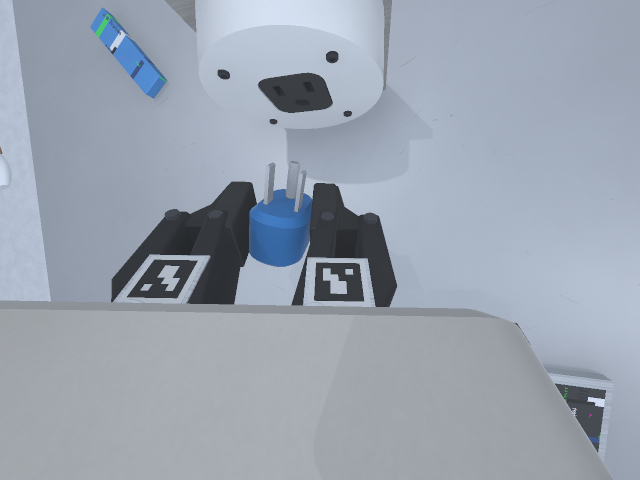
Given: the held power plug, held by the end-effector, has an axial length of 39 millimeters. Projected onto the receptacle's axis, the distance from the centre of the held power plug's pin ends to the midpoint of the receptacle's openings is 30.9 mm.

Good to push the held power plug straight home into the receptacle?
Not yet. Tilt the held power plug's rear end 8 deg right and 27 deg toward the camera, pivoting on its tip. Turn it 5 deg counterclockwise, as seen from its rear end. Move the held power plug 3.5 mm right and 9.3 mm away from the camera. Then push it straight in.
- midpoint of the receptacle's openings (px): (298, 96)
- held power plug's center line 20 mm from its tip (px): (285, 210)
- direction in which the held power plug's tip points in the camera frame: [0.19, -0.85, -0.50]
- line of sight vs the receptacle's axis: 63 deg
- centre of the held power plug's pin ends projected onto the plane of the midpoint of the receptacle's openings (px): (289, 83)
